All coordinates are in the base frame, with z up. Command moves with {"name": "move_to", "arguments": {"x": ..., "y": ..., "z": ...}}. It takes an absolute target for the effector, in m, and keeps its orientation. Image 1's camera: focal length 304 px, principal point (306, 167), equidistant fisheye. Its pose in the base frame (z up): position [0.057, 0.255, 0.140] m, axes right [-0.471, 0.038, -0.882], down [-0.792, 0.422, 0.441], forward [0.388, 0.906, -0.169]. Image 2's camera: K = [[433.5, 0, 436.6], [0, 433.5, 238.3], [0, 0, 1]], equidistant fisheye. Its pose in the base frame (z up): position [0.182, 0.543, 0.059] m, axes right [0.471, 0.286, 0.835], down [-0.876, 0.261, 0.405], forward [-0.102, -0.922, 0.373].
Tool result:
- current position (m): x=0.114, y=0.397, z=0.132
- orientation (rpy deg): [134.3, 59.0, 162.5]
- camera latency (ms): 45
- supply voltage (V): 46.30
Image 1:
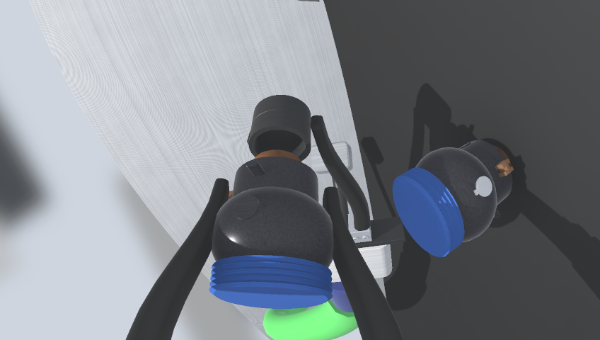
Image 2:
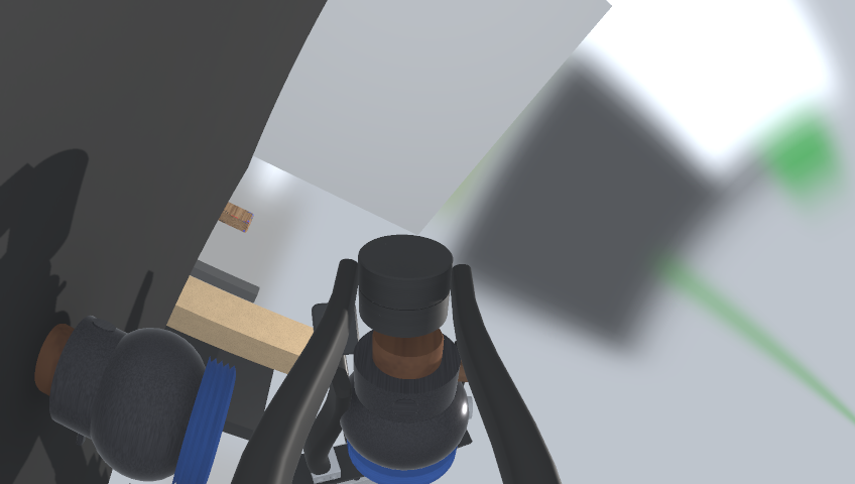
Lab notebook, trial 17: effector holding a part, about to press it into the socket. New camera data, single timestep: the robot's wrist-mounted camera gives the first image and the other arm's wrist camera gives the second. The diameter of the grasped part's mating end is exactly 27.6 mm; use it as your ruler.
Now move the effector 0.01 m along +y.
{"name": "move_to", "arguments": {"x": 0.114, "y": 0.407, "z": 0.132}}
